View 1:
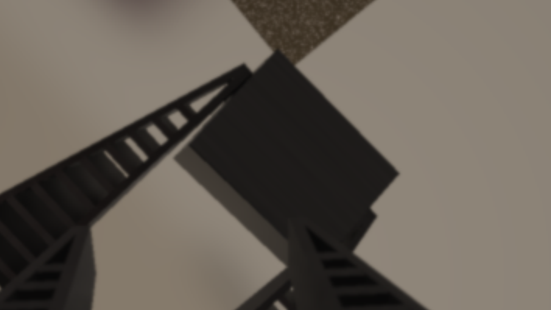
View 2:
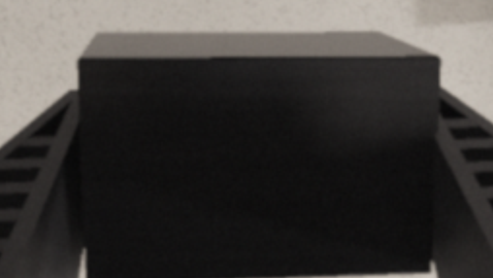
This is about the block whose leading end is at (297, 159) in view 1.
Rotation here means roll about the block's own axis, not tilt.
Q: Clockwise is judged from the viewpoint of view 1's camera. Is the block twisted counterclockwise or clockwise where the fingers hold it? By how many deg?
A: Counterclockwise, 4.9°

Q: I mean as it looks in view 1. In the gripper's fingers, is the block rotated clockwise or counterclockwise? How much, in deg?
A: Counterclockwise, 4.9°

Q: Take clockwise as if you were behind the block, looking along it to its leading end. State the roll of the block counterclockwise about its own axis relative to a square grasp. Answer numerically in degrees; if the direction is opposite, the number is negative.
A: -4.9

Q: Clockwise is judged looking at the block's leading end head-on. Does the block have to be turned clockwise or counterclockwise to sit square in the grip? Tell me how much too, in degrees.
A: Clockwise, 4.9°
